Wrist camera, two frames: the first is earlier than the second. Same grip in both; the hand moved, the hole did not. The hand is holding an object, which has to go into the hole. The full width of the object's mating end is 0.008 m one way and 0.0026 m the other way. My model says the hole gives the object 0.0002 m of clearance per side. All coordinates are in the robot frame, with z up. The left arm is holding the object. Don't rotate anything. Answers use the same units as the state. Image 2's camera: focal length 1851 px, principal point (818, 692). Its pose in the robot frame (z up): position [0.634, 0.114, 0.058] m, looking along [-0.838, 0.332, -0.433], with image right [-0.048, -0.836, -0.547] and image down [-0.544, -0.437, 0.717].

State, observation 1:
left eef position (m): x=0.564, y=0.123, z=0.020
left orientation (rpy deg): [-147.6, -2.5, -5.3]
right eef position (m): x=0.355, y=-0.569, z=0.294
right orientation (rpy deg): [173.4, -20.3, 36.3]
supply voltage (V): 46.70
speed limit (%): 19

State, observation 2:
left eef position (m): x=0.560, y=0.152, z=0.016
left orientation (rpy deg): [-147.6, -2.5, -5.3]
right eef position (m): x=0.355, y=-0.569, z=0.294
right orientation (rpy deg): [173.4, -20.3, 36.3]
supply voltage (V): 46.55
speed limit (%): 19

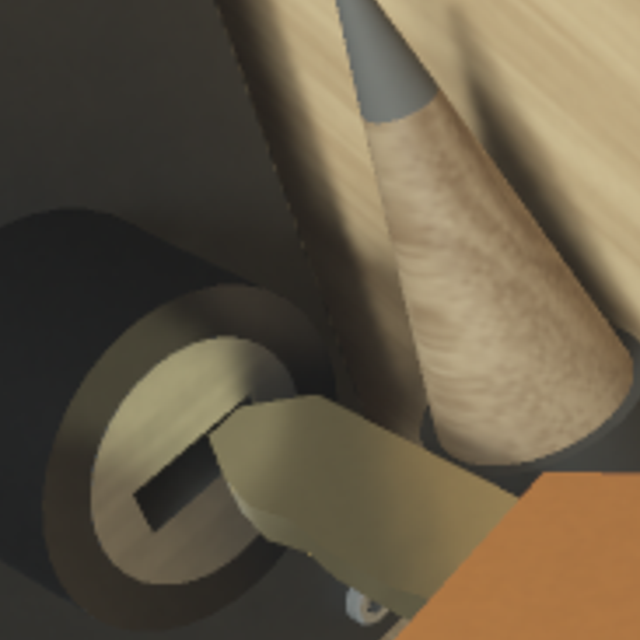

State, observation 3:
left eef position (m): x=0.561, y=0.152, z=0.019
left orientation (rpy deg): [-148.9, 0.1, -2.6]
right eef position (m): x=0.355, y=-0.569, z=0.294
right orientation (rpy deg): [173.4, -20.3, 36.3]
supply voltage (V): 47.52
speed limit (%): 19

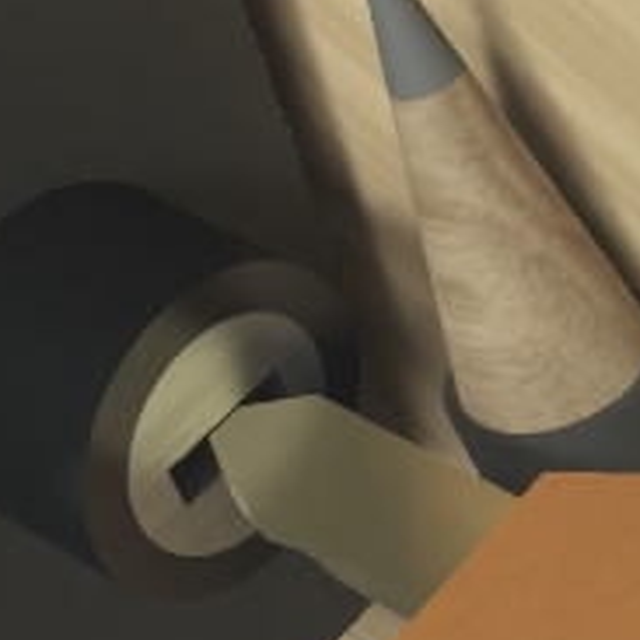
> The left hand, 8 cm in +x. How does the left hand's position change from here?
x=0.080, y=0.000, z=0.000
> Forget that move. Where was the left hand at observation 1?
x=0.564, y=0.123, z=0.020
